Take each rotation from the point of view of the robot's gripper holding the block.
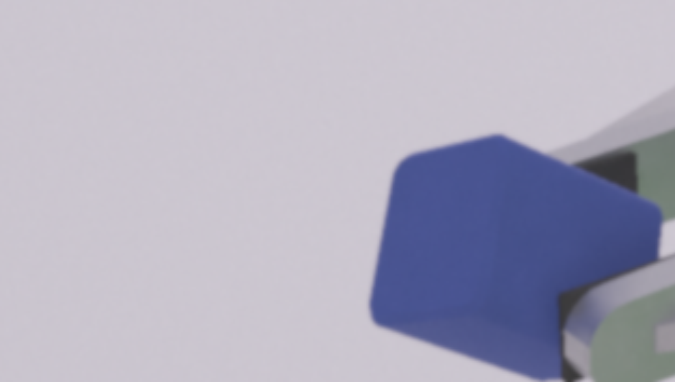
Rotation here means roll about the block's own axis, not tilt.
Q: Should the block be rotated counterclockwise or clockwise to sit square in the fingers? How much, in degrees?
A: 28° counterclockwise
